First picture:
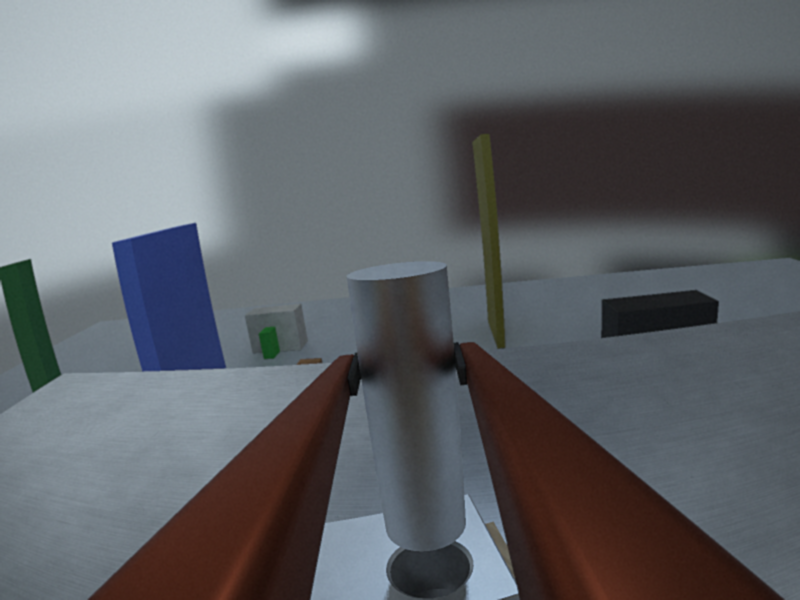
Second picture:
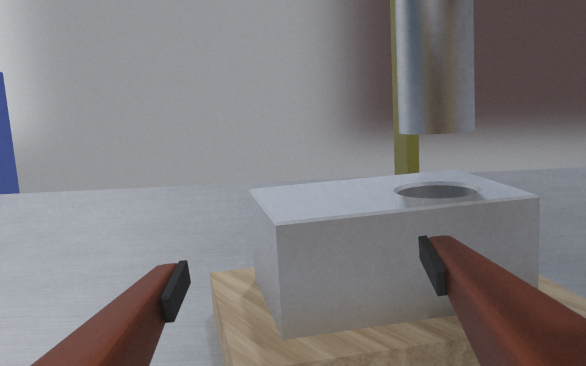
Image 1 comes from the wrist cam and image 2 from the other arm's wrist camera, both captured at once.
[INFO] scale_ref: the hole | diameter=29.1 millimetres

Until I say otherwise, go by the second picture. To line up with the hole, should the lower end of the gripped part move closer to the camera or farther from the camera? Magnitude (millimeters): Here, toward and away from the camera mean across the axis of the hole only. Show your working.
The second picture: tip at (436, 131), hole at (436, 189)
The first picture: tip at (425, 524), hole at (429, 566)
Let g be the gap along the axis, d the offset away from the second picture's camera, and s the offset to the right in the second picture
s ≈ 0.3 mm
In the second picture it looks 21.1 mm out along the axis: 0.98 g + 0.2 d = 21.1
In the first picture it looks 14.6 mm out along the axis: 0.67 g + 0.72 d - 0.21 s = 14.6
Solving: g = 21.4 mm, d = 0.4 mm
Answer: closer, 0.4 mm
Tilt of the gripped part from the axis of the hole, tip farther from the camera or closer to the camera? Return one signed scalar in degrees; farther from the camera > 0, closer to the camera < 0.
-2
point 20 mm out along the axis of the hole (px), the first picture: (425, 528)
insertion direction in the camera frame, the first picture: [0.11, 0.96, 0.25]
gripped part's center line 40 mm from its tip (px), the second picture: (433, 19)
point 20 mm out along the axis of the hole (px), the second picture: (435, 135)
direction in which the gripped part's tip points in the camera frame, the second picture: [0.06, 0.99, 0.14]
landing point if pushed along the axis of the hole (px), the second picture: (437, 189)
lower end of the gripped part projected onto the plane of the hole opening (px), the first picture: (430, 565)
